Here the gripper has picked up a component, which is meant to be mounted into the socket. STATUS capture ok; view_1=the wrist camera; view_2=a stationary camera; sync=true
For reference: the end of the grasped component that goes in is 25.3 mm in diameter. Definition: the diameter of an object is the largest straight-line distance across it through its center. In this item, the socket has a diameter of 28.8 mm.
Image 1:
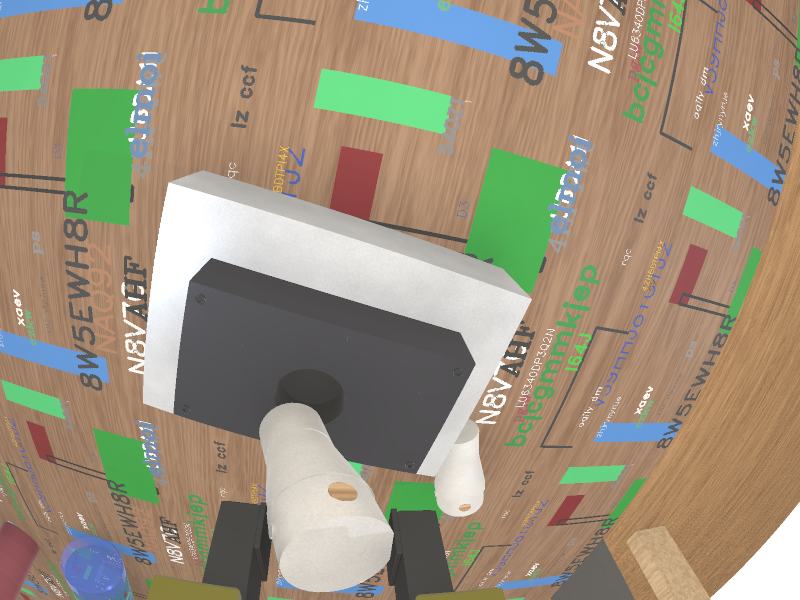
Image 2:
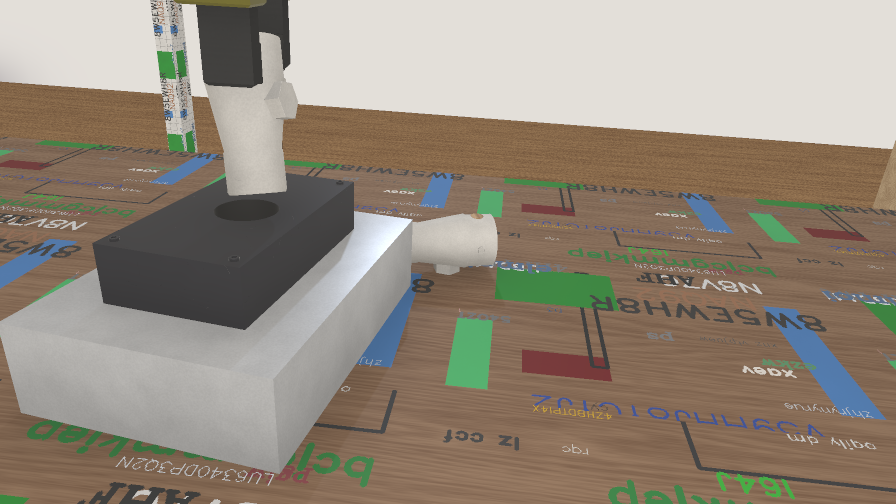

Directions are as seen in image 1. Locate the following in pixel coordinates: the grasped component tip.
(290, 429)
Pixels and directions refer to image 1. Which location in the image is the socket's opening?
(309, 399)
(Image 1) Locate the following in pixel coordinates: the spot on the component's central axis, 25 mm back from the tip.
(304, 468)
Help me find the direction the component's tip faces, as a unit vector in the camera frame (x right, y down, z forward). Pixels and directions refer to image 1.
[-0.40, -0.28, 0.87]
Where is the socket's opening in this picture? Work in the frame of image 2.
(246, 209)
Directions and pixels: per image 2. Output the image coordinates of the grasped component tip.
(258, 193)
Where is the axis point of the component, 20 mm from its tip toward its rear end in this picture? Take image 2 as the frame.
(253, 147)
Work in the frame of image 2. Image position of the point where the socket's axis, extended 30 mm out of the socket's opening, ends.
(241, 145)
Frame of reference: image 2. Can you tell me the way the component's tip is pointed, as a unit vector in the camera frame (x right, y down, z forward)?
[0.07, 0.99, 0.13]
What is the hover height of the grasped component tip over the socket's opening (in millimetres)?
10.5
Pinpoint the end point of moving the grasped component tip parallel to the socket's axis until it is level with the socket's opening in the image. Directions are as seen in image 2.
(259, 215)
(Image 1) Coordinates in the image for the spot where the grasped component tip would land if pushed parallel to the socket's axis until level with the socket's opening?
(293, 412)
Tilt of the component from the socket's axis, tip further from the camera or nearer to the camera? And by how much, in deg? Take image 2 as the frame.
18 degrees nearer
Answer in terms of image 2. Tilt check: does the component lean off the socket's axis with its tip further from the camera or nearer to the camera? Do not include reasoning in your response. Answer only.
nearer
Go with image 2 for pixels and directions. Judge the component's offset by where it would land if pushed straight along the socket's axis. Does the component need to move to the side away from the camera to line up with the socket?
Yes
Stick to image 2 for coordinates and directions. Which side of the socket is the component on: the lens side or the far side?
the lens side
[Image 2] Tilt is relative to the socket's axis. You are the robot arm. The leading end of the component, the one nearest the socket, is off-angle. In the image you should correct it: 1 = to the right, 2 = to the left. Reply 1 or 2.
2
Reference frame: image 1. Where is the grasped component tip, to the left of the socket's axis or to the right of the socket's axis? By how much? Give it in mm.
5.6 mm left
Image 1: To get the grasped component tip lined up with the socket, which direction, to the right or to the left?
right
